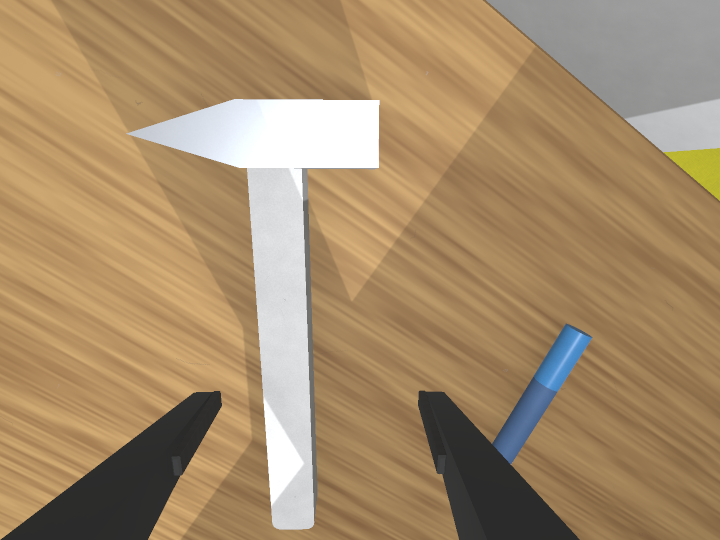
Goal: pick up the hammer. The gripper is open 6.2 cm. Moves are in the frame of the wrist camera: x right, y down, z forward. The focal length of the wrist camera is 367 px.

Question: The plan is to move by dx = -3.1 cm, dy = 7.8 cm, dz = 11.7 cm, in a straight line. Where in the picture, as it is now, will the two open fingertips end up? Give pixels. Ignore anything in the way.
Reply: (242, 456) and (340, 456)

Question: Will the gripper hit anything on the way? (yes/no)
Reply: no

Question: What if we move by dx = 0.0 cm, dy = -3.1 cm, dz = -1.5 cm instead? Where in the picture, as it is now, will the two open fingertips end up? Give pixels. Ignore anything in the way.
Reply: (201, 304) and (426, 304)

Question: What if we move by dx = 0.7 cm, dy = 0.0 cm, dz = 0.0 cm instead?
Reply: (245, 398) and (441, 397)

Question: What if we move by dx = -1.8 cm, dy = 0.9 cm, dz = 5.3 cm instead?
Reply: (226, 377) and (360, 377)

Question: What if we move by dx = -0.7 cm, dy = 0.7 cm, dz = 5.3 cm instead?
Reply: (249, 373) and (384, 373)
